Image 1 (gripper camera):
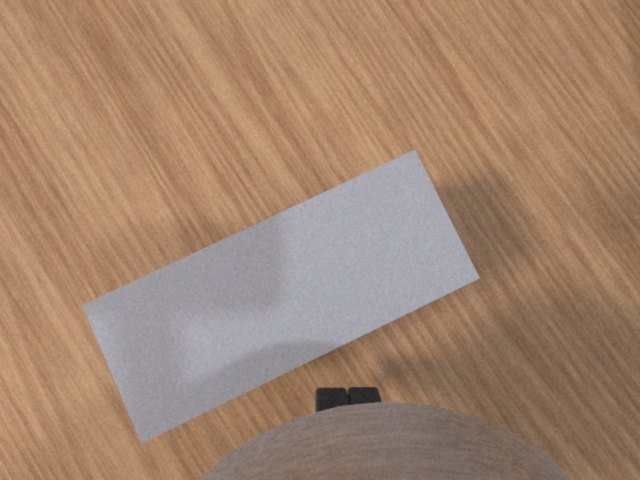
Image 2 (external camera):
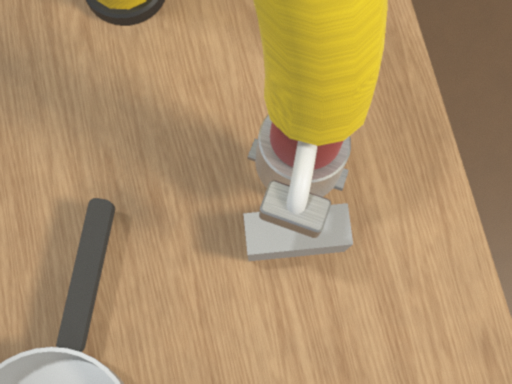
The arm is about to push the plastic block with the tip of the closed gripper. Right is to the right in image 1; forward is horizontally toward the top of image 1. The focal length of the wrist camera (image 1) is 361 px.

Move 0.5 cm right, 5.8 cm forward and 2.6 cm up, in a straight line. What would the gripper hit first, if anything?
The plastic block

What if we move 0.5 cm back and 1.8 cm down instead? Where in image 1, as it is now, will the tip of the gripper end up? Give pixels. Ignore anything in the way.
(342, 396)
